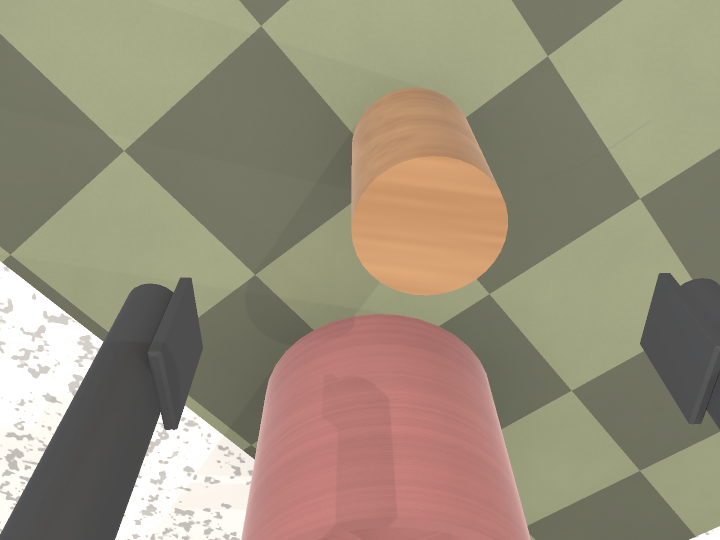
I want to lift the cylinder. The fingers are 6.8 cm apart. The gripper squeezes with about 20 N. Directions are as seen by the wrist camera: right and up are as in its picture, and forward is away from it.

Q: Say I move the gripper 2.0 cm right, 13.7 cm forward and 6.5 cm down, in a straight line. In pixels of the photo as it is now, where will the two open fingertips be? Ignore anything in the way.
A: (348, 466) and (535, 464)

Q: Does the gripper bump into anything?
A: Yes
